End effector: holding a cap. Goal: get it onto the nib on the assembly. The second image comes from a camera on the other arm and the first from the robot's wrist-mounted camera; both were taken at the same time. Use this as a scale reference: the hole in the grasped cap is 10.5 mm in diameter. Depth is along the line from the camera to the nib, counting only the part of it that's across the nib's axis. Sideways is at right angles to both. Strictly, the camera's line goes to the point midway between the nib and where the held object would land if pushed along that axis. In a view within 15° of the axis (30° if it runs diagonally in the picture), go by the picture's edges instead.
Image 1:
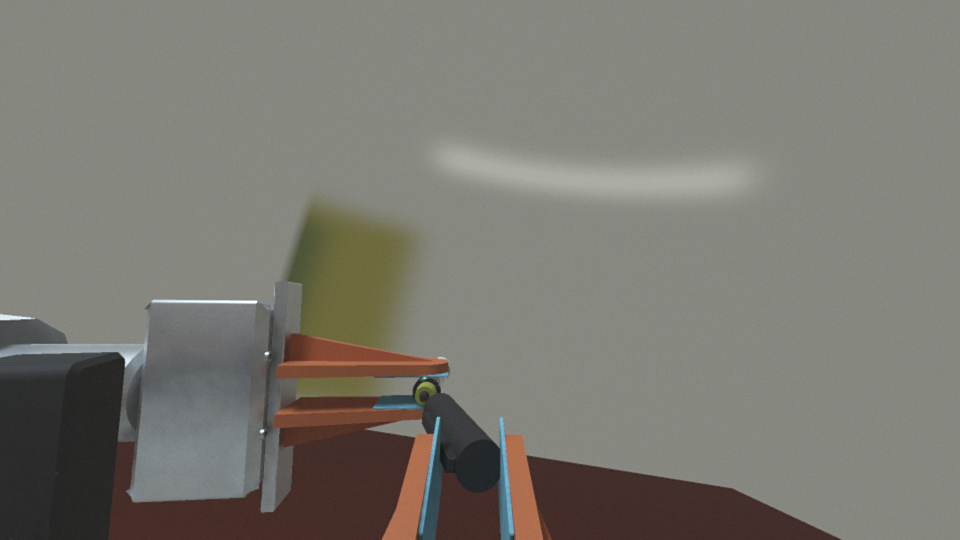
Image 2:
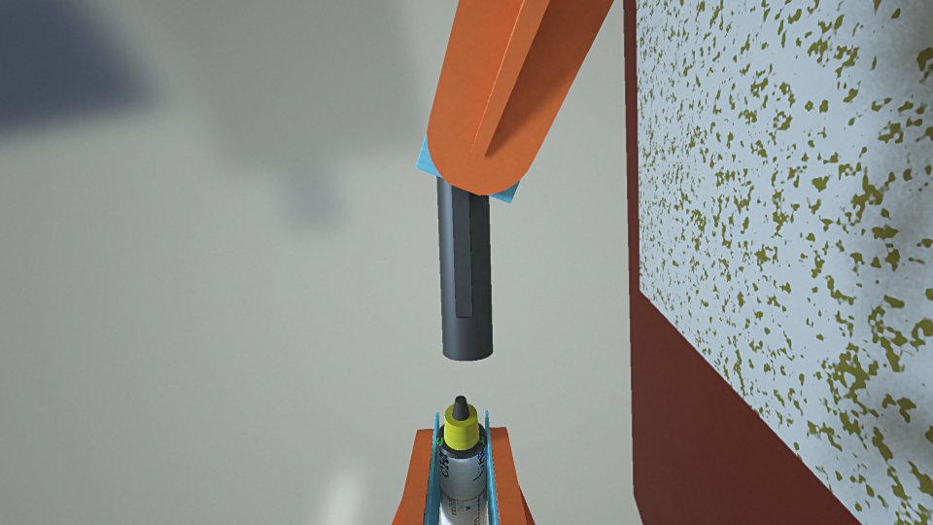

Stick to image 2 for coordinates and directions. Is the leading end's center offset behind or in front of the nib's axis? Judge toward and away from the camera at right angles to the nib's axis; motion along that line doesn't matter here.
behind
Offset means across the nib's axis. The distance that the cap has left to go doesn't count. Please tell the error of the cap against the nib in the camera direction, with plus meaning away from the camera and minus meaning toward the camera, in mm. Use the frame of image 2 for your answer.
+8.2 mm
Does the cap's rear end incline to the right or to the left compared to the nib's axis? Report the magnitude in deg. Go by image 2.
0°
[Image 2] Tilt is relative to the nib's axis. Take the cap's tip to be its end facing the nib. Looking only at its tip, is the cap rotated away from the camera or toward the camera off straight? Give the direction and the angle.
Toward the camera, 17°
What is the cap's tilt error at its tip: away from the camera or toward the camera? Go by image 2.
The tip is off by 17° toward the camera.
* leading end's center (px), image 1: (439, 409)
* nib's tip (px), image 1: (422, 398)
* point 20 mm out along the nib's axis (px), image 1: (415, 412)
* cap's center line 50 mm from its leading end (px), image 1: (473, 455)
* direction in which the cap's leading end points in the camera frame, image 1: [-0.30, 0.10, 0.95]
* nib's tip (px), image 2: (460, 399)
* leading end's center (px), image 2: (468, 352)
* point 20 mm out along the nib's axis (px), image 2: (458, 331)
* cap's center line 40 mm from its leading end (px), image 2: (463, 202)
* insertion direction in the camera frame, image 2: [0.02, 0.93, 0.36]
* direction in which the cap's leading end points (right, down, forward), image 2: [0.03, 1.00, 0.08]
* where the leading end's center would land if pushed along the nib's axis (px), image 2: (468, 377)
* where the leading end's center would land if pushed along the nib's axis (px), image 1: (441, 404)
